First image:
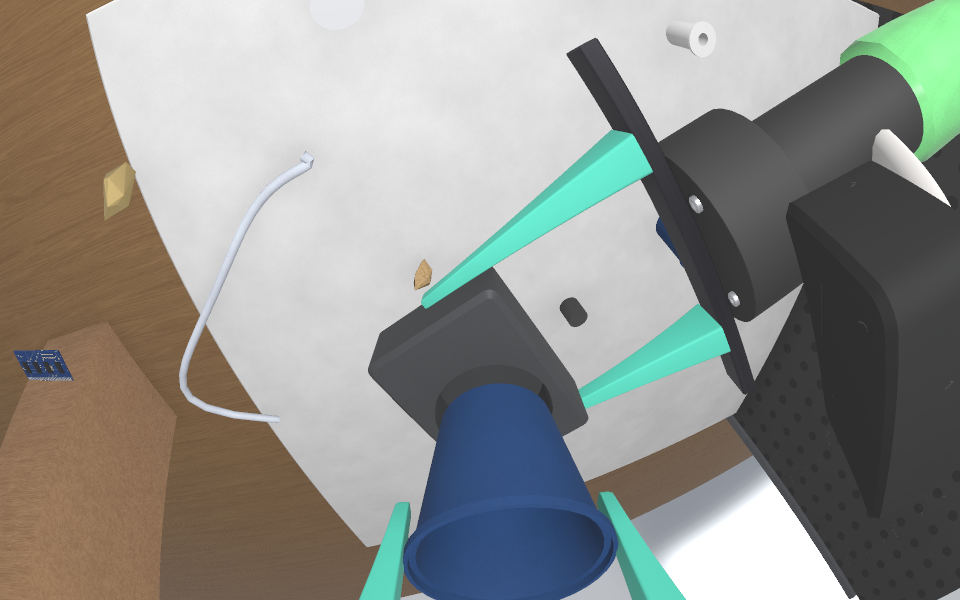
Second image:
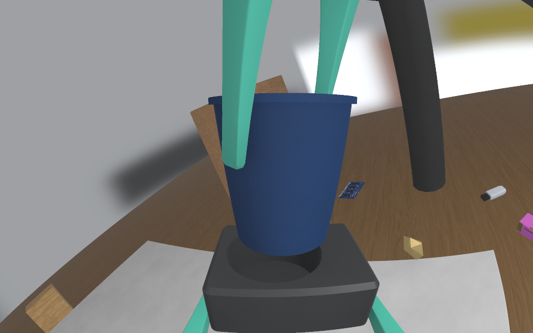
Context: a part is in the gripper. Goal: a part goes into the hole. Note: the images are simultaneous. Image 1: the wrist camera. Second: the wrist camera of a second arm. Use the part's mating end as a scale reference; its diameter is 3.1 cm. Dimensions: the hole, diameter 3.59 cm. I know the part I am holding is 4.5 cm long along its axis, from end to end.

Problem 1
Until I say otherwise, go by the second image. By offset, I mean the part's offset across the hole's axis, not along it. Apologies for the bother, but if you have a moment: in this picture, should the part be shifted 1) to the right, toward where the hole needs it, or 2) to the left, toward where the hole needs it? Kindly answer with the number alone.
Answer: 2
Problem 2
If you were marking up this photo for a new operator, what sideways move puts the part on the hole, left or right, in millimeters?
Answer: Left, 3 mm
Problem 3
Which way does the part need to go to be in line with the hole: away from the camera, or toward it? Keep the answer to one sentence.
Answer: It needs to go away from the camera.
